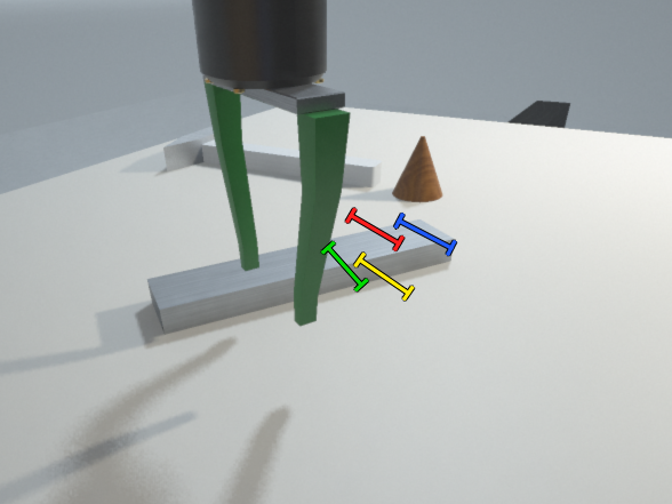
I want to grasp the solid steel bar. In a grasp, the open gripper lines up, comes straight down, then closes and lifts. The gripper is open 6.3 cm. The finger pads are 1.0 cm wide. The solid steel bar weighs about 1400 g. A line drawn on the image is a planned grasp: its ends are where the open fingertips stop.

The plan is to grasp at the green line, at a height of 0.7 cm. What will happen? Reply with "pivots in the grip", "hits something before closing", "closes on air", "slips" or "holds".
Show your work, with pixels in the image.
Open fingertips: [328, 247] and [361, 284]
Way in: clear.
The fingers overlap it by 1.1 cm from their tips.
Width at the pads: 4.3 cm
Once gripped, the pads press on it about 5° from head-on.
Weight: about 1400 g
Center of mass: [308, 269], 2.8 cm horizontally from the middle of where it's gripped
That's more twist than the pads can resist.
Answer: pivots in the grip
